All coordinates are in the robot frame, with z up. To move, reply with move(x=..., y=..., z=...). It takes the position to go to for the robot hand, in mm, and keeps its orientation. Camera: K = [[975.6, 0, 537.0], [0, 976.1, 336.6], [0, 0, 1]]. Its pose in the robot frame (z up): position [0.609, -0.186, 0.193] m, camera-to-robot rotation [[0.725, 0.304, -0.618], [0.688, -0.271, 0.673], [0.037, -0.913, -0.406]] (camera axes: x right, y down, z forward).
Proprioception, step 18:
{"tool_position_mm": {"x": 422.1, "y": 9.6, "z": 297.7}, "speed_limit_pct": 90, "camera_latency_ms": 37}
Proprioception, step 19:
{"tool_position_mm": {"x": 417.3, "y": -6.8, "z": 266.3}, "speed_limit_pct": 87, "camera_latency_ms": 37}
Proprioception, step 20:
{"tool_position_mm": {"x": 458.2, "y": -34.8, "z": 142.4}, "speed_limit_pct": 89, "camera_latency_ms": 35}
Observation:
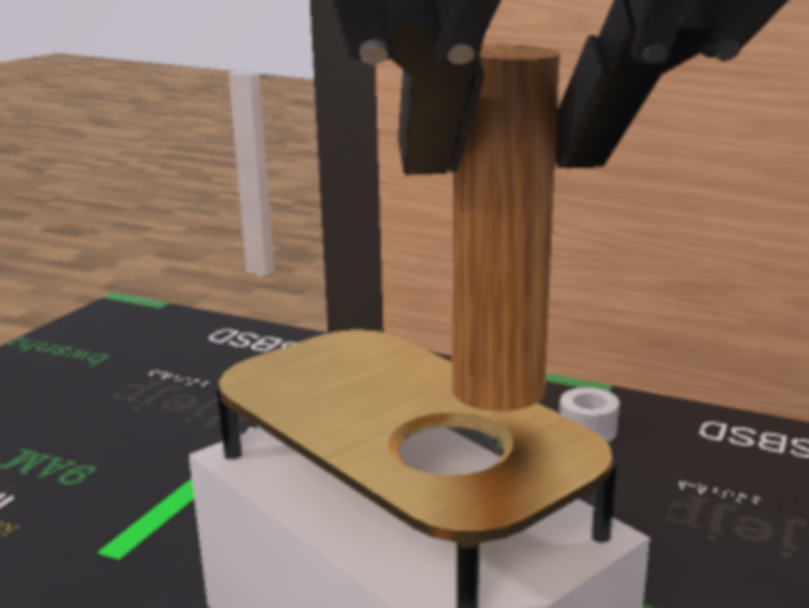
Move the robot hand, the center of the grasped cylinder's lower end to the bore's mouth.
move(x=458.5, y=-50.7, z=134.1)
